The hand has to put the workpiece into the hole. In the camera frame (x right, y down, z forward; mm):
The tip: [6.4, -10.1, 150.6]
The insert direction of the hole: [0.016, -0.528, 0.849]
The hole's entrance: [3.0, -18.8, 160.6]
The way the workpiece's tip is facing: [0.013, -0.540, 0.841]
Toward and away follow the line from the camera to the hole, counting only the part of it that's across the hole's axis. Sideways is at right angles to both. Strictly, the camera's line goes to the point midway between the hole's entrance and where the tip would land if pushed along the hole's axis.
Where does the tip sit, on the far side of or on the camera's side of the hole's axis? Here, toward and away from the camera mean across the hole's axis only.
Far side
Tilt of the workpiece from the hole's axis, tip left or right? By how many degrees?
0 degrees
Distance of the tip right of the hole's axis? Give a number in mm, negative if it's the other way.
4
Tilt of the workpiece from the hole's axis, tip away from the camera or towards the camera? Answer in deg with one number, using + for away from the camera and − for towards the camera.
-1
